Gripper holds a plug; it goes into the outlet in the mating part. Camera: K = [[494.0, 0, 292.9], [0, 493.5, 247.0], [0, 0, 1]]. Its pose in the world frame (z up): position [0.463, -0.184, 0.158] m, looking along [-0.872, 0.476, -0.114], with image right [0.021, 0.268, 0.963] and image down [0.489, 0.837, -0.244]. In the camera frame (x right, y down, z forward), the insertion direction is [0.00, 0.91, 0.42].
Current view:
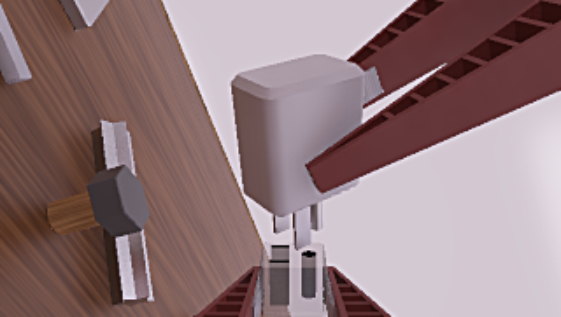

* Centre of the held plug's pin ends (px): [303, 233]

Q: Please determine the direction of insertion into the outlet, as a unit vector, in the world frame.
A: [0.08, 0.96, -0.27]

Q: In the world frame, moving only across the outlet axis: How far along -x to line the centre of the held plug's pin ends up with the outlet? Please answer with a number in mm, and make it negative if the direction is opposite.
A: 0
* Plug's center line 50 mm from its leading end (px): [298, 97]

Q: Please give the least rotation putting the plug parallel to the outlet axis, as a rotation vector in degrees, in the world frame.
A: [-3, -3, -11]

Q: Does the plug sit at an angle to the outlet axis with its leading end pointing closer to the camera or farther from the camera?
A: Farther

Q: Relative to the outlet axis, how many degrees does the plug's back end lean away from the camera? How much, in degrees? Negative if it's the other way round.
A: -11

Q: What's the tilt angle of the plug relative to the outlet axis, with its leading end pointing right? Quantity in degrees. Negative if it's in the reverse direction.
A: 2

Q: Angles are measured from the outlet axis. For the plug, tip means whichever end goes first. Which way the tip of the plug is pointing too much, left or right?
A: It points too much to the right.
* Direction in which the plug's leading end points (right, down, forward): [0.04, 0.81, 0.58]

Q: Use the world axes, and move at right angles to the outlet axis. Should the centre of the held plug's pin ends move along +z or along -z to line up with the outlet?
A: -z

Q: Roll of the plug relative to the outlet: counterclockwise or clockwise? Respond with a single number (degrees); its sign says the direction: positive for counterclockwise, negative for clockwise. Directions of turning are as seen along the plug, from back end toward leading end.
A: 35

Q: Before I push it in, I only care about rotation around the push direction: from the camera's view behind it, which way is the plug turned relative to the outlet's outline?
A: Counterclockwise
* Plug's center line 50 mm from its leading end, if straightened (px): [305, 90]
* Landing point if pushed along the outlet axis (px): [303, 254]
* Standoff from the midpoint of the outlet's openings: 8 mm
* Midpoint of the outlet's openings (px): [293, 253]

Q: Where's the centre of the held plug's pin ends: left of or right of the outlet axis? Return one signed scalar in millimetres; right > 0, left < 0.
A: 4
